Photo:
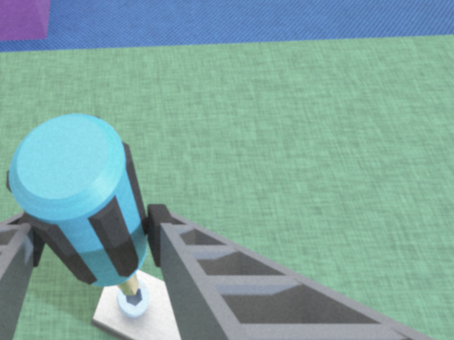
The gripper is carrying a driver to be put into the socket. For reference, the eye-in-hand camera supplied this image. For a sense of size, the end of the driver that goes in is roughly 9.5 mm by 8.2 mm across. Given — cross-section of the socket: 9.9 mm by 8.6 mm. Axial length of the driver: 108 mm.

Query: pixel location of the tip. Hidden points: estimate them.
[129, 284]
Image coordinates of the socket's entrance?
[133, 295]
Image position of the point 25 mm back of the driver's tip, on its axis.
[120, 267]
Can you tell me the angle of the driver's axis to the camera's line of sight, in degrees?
15
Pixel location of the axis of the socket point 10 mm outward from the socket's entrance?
[134, 292]
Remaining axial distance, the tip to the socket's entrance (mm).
Hard to tell when looking along the axis: roughly 21 to 43 mm. A look from the side would settle it.
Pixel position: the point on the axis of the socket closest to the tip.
[139, 280]
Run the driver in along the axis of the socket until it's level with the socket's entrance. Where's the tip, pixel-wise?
[125, 298]
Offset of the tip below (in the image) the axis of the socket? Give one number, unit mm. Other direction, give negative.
+1.5
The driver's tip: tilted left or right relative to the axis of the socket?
right
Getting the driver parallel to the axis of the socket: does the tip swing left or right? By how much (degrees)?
10 degrees left
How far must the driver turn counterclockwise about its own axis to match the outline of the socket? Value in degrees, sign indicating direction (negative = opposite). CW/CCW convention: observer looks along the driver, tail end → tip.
-23
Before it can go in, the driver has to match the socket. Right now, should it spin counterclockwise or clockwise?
clockwise
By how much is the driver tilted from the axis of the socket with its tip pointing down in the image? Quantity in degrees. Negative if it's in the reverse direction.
+4
